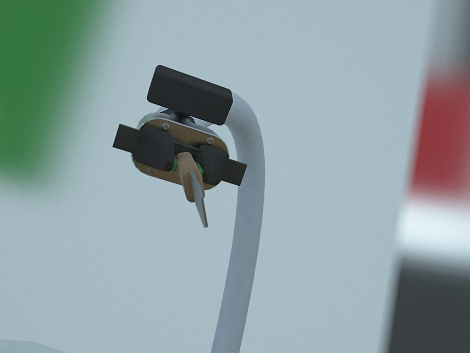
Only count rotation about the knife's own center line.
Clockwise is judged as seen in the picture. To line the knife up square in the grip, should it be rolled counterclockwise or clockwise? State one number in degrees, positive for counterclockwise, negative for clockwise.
-28
